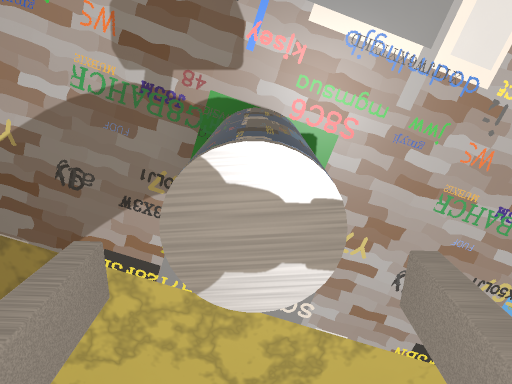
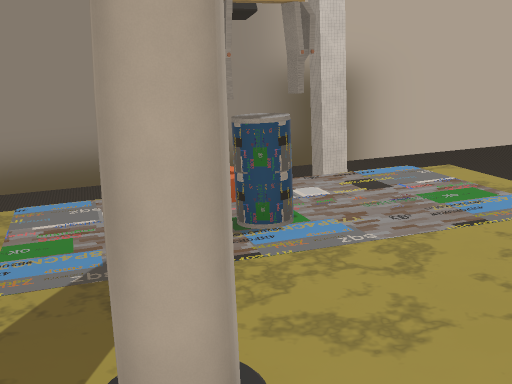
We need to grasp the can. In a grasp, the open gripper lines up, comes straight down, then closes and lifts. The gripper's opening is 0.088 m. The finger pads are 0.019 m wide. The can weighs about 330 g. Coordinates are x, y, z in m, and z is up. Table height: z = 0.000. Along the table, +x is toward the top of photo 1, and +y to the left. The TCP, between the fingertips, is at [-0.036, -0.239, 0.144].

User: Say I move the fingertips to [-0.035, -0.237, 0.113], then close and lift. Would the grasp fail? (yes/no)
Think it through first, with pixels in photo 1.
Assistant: Open fingertips: [133, 225] and [366, 232]
Their height above the table: 0.113 m
Way in: clear.
The fingers overlap it by 0.009 m from their tips.
Width at the pads: 0.065 m
Once gripped, the pads press on it head-on.
Weight: about 330 g
Center of mass: [255, 183], 0.002 m horizontally from the middle of where it's gripped
The pads can hold that.
Answer: no
